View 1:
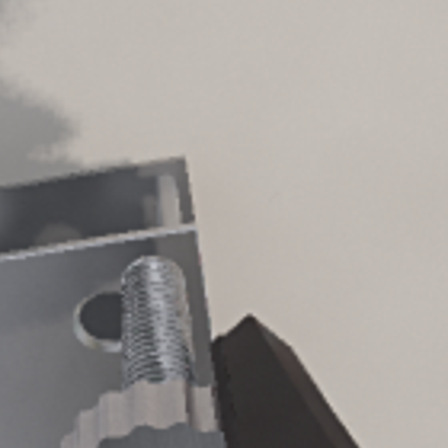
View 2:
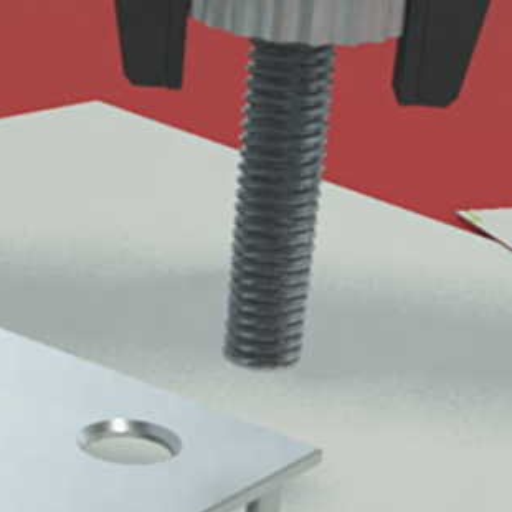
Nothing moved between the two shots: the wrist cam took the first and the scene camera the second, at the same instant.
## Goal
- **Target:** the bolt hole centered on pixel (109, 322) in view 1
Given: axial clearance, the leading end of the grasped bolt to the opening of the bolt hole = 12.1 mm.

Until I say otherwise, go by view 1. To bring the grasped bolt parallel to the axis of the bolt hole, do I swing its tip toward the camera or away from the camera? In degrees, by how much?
0°
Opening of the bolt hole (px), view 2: (129, 441)
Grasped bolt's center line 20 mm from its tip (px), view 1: (156, 345)

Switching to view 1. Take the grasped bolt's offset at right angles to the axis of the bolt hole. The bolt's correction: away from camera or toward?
Away from the camera.
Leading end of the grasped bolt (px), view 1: (152, 282)
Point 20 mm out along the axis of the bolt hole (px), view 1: (108, 381)
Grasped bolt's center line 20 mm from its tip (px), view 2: (275, 221)
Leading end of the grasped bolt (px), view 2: (261, 356)
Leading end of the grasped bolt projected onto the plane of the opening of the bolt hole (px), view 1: (150, 251)

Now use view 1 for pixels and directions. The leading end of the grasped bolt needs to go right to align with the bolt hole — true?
No
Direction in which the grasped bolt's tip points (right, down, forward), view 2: [-0.08, 0.91, 0.40]

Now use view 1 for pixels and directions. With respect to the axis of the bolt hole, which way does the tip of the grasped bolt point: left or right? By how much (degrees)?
0°
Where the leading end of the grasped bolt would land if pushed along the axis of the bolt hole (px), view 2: (253, 434)
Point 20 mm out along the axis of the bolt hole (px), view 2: (138, 308)
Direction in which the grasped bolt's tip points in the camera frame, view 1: [-0.04, -0.55, 0.84]

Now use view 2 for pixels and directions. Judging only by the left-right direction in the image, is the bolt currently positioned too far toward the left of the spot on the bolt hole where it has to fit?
No

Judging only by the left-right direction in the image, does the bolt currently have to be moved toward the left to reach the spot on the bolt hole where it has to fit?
Yes
